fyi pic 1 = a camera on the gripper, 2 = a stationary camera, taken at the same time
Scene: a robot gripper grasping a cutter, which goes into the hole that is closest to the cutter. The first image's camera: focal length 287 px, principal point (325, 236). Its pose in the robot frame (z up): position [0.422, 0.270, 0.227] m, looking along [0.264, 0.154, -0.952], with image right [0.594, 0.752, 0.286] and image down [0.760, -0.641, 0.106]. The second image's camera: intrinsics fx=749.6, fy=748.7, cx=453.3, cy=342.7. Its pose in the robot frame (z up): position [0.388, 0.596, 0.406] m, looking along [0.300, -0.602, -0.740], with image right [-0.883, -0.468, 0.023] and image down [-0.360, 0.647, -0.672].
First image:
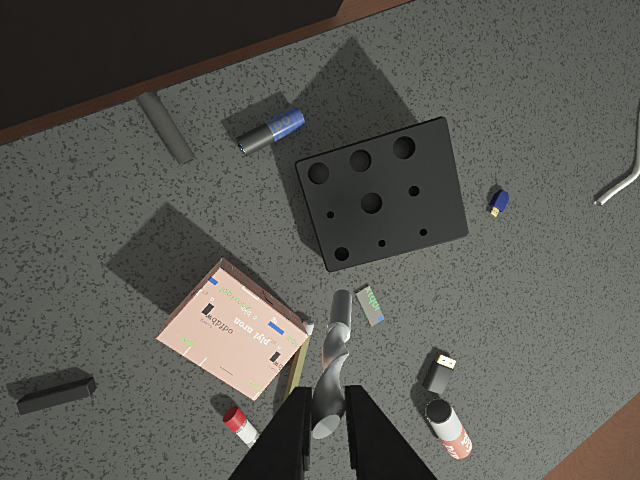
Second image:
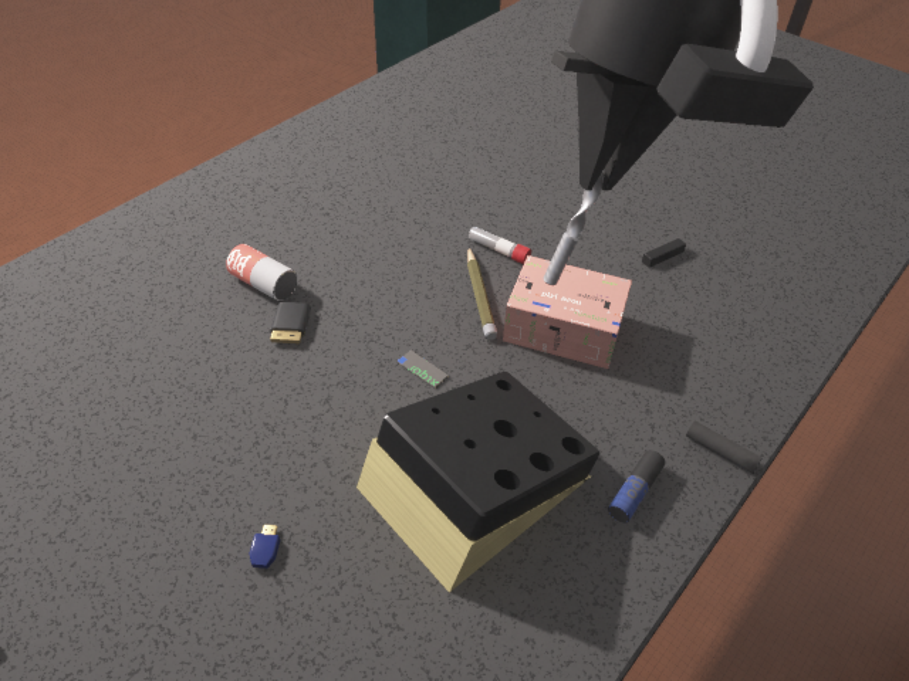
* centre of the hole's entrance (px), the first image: (341, 254)
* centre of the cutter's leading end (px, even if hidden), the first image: (342, 297)
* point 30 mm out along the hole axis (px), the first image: (342, 266)
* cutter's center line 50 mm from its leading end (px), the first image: (333, 366)
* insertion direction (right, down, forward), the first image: [0.05, -0.21, 0.98]
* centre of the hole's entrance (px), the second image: (503, 385)
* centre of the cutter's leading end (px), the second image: (549, 282)
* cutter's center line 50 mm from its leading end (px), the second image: (584, 207)
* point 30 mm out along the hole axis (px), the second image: (519, 348)
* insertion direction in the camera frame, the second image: [-0.28, 0.79, 0.54]
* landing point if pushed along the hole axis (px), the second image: (505, 386)
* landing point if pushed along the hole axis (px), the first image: (341, 252)

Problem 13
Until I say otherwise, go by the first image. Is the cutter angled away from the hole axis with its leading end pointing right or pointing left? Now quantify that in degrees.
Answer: right, 4 degrees

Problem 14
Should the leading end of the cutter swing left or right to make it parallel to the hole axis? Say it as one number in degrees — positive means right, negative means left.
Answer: -4
